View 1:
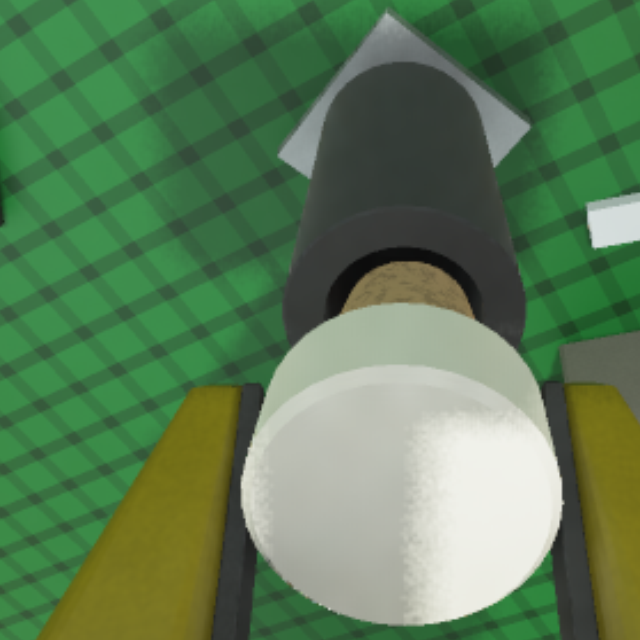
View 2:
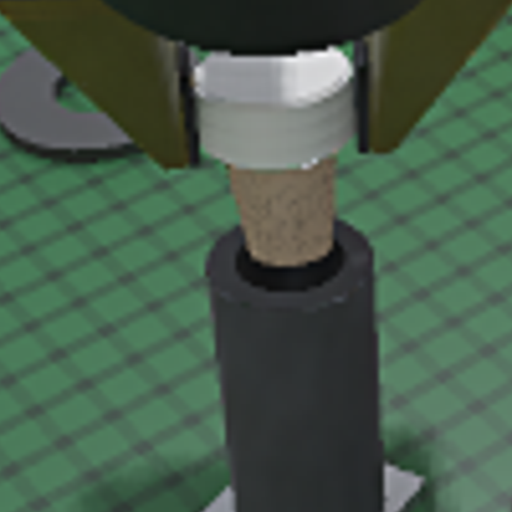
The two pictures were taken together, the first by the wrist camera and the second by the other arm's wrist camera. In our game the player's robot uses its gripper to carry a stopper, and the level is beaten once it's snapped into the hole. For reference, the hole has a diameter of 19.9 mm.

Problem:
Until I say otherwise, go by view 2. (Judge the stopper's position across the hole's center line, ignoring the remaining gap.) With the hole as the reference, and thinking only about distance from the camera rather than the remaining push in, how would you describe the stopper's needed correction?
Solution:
Closer to the camera

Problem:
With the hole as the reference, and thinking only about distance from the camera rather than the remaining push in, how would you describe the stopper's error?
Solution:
Further from the camera than the target

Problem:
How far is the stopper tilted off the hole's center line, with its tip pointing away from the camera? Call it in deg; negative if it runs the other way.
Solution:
-5
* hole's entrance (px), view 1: (404, 317)
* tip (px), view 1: (407, 318)
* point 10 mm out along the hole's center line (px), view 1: (404, 365)
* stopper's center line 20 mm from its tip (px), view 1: (404, 411)
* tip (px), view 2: (290, 243)
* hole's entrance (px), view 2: (290, 258)
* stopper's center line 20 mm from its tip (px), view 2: (279, 145)
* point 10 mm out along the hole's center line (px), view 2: (286, 213)
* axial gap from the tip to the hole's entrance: 2 mm
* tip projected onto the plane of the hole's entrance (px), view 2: (291, 254)
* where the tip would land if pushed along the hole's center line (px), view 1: (407, 308)
